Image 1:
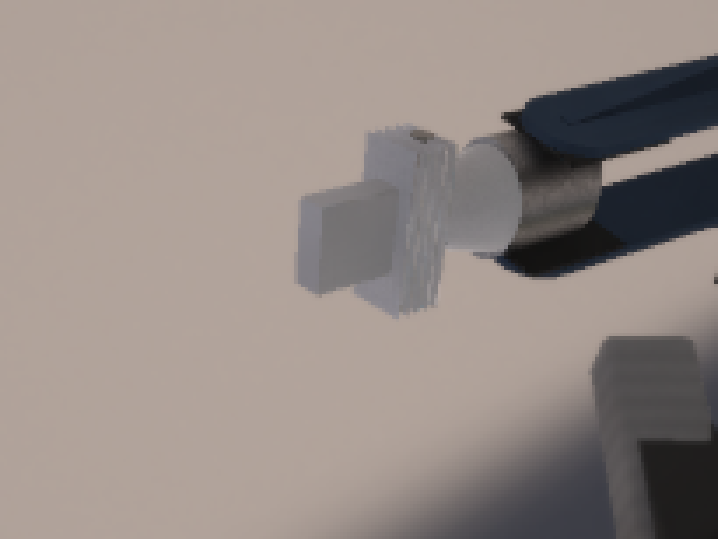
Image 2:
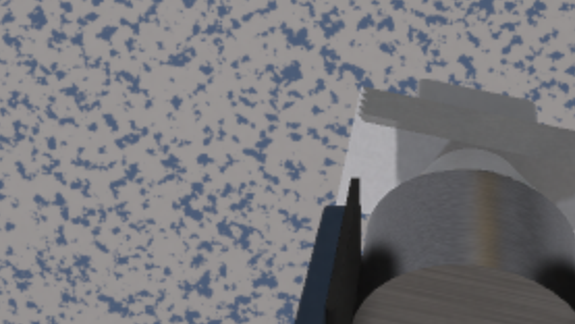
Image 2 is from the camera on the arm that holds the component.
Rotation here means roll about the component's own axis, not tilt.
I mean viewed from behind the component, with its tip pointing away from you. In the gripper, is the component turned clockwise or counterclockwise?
Clockwise
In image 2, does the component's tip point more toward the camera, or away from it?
Away
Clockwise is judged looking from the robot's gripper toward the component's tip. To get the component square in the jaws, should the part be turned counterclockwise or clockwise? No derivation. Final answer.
Counterclockwise
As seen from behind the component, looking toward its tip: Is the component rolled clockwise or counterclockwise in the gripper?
Clockwise
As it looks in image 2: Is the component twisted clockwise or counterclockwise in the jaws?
Clockwise
